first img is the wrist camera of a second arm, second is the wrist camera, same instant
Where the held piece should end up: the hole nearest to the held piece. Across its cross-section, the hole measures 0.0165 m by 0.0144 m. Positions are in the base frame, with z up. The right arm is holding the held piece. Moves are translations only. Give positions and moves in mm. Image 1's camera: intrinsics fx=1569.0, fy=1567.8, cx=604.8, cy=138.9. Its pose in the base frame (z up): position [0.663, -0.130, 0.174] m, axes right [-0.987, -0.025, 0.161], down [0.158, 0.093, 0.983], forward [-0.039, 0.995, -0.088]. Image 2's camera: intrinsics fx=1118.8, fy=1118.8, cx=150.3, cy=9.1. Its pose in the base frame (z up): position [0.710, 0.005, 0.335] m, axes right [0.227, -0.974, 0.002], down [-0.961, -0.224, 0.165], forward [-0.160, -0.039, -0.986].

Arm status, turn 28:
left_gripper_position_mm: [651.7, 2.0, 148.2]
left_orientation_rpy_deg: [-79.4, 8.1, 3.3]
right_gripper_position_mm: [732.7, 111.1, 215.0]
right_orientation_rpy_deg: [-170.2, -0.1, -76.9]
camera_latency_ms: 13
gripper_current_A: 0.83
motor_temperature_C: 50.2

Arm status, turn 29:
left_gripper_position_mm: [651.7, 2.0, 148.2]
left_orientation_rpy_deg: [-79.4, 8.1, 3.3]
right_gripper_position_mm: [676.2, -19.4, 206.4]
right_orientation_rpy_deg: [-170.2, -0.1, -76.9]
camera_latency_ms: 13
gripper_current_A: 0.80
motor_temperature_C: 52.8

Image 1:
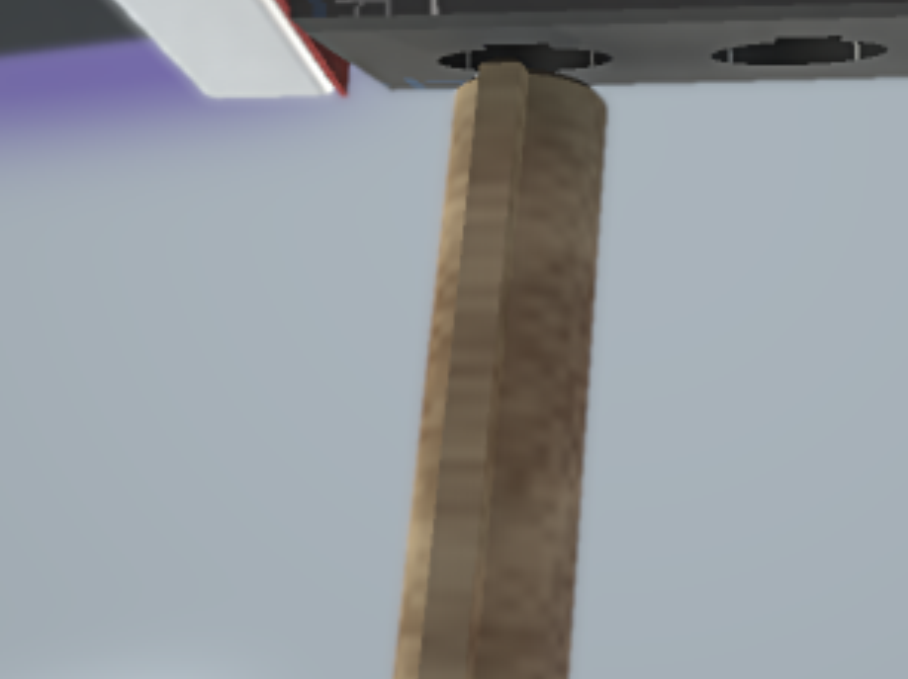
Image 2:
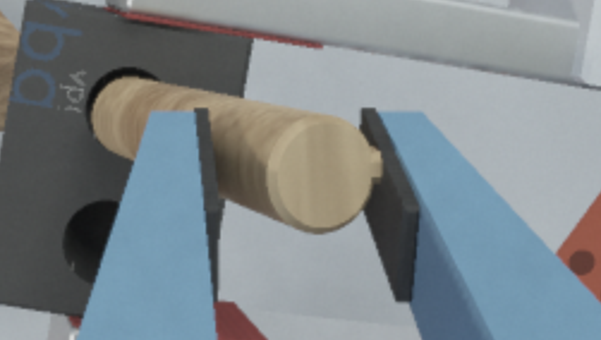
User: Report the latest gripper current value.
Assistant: 0.80 A
